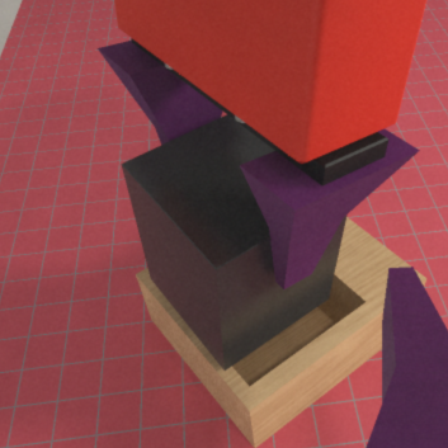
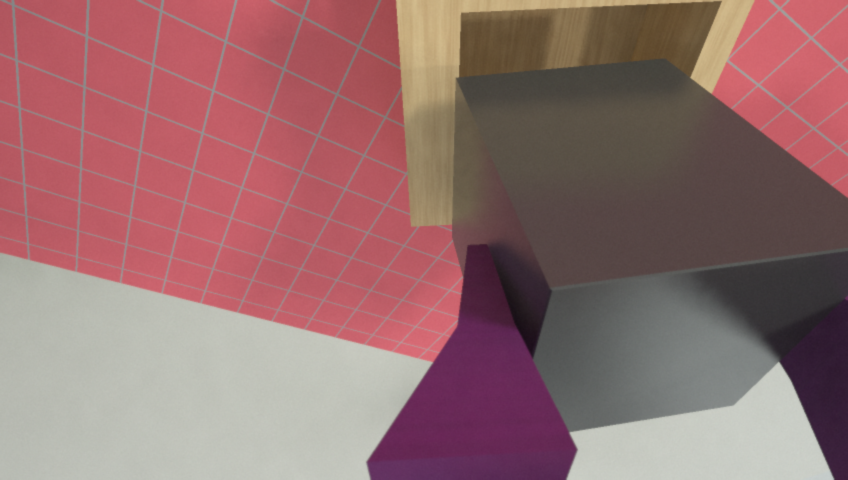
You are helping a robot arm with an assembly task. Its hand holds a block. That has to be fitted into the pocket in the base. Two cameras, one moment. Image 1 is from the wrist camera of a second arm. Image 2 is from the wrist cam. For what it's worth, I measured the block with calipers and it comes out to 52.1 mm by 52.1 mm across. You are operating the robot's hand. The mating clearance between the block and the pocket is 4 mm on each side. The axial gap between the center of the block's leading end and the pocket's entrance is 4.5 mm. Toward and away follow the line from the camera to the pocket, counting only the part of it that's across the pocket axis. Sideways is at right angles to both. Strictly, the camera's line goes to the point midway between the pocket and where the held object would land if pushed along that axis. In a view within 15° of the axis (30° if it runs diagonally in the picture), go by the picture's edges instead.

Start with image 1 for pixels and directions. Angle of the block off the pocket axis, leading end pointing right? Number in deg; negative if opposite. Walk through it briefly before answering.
Leading end at (239, 289)
50 mm back along its center line: (237, 206)
If it were straight, that would be at (227, 199)
The difference has a component of 8.5 px right
At about 2.97 px/mm, that's 8.5 / 2.97 = 2.9 mm
Its rear end leans asin(2.9 / 50) = 3° that way, so its leading end points left
So: -3
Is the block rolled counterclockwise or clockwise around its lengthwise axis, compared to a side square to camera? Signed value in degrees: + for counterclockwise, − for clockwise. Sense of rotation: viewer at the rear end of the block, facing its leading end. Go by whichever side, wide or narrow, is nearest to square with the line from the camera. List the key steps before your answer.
Across its leading end, its midline runs from (185, 323) to (288, 258)
Square to the camera, that would run from (175, 291) to (302, 287)
So it's rolled about 35° counterclockwise
So: 35
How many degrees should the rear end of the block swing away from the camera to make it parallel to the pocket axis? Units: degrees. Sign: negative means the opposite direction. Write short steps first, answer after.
If it were straight, the block would be seen about 38° from end-on
It's seen about 34° from end-on
Its rear end leans 38 - 34 = 4° toward the camera, so its leading end points away from the camera
So: 4
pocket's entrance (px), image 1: (263, 294)
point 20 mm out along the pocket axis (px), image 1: (261, 263)
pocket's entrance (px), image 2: (565, 124)
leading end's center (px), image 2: (544, 158)
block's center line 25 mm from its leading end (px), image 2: (579, 216)
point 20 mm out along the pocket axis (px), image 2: (588, 166)
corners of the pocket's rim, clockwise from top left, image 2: (460, 12), (722, 0), (639, 202), (454, 211)
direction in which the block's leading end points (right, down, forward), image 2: [-0.14, -0.69, 0.71]
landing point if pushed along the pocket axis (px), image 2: (540, 149)
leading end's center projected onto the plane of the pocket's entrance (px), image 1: (240, 296)
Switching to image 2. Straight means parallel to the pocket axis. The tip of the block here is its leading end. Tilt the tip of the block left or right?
Right
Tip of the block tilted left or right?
Left
